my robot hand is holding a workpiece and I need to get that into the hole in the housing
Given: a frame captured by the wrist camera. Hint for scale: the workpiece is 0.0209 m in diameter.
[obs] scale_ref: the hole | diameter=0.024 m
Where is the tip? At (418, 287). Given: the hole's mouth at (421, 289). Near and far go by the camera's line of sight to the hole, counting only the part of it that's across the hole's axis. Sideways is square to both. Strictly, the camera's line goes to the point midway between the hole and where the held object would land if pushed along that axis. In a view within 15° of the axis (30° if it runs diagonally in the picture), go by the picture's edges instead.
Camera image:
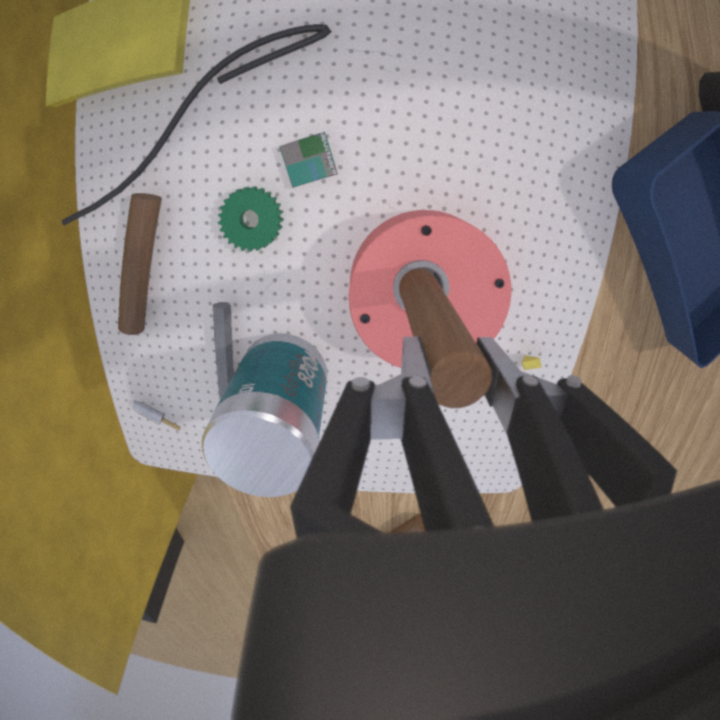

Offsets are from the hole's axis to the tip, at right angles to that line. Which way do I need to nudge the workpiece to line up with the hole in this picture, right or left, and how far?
Right, 1 mm
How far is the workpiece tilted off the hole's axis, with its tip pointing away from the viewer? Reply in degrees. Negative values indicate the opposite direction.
0
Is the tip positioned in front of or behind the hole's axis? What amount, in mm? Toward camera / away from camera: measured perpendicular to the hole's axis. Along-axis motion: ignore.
3 mm in front
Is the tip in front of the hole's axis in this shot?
yes
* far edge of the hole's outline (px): (430, 307)
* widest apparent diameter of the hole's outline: 43 px
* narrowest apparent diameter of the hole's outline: 40 px
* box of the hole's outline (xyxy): [400, 268, 443, 309]
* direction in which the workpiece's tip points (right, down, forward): [0.00, -0.48, 0.88]
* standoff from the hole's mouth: 3 mm
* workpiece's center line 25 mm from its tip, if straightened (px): (425, 302)
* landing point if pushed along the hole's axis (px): (417, 285)
